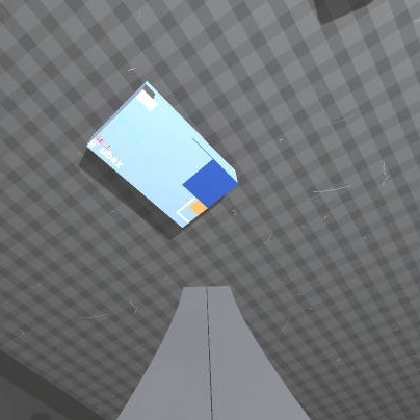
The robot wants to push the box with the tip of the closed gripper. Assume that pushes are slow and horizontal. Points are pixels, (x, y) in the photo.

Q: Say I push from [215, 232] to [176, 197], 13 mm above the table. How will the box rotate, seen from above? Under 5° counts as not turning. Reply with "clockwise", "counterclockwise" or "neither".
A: clockwise
